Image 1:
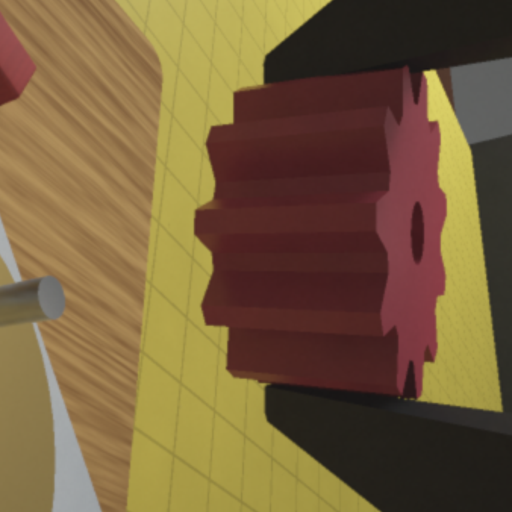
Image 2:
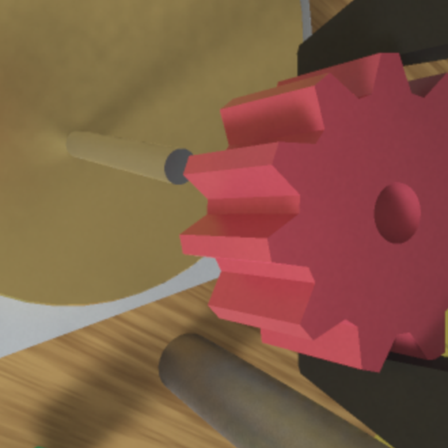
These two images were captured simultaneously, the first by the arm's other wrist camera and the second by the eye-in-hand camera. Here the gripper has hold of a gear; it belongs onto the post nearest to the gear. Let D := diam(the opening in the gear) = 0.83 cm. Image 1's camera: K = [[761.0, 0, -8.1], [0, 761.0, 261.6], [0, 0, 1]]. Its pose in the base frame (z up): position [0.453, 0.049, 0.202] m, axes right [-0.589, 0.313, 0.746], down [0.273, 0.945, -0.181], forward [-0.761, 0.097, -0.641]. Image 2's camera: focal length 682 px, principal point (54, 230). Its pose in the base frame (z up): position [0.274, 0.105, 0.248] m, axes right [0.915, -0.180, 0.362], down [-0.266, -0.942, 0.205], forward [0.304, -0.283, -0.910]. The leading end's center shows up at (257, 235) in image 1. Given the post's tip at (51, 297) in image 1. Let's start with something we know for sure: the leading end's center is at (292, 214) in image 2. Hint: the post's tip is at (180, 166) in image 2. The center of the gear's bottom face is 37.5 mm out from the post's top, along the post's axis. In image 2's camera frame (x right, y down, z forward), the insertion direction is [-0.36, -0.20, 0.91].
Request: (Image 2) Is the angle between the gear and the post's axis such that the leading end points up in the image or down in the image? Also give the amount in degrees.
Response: 10 degrees down

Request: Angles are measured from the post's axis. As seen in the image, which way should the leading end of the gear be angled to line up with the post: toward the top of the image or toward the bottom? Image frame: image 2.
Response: top
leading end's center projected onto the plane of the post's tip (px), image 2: (173, 182)
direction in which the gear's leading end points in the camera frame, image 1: [-0.77, -0.01, 0.64]
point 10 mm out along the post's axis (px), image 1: (99, 288)
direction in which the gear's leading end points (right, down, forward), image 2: [-0.35, -0.02, 0.94]
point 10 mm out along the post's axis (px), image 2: (206, 172)

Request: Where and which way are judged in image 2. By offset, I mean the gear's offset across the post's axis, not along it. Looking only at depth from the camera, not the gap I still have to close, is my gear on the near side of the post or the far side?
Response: It's on the near side.
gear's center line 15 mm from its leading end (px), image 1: (368, 234)
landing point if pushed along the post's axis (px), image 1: (53, 278)
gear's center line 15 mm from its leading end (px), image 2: (364, 213)

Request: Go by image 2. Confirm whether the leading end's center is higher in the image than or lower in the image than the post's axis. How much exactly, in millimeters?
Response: 3 mm lower

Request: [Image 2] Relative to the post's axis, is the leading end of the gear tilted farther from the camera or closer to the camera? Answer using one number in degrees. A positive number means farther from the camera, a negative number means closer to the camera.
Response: 3
